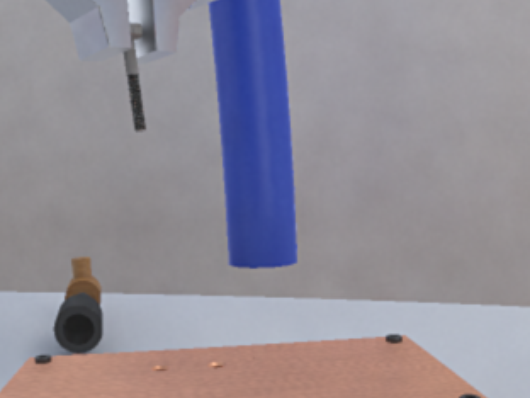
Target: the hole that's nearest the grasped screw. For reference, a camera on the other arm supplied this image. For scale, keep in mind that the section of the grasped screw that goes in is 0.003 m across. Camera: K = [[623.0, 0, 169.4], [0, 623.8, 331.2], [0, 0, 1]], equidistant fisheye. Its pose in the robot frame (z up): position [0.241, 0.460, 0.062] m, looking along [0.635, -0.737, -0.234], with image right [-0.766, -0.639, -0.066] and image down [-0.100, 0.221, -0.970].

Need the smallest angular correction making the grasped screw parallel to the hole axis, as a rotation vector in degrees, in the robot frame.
[1, -4, 0]
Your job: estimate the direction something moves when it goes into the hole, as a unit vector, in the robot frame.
[0.00, 0.00, -1.00]
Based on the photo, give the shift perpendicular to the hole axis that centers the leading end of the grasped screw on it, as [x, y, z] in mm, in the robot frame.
[-2.6, 1.7, 0.0]
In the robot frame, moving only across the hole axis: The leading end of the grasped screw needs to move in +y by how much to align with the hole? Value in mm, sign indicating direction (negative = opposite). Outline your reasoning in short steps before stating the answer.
Move right ≈ 0.8 mm, along [-0.74, -0.67, 0.00]
Move away from the camera ≈ -3.0 mm, along [0.67, -0.74, 0.00]
y: 0.8 × -0.67 + -3.0 × -0.74 = 1.7 mm
Final answer: 1.7
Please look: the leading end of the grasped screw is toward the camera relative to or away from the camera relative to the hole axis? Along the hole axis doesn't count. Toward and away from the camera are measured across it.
Away
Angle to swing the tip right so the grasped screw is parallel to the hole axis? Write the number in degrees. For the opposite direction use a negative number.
-4
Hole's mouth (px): (160, 368)
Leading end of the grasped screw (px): (140, 131)
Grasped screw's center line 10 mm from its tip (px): (134, 89)
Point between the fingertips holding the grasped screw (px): (128, 55)
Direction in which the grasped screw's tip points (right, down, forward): [0.13, 0.97, 0.21]
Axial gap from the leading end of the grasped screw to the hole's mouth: 56.2 mm
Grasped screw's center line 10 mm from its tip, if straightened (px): (137, 89)
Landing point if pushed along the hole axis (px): (157, 364)
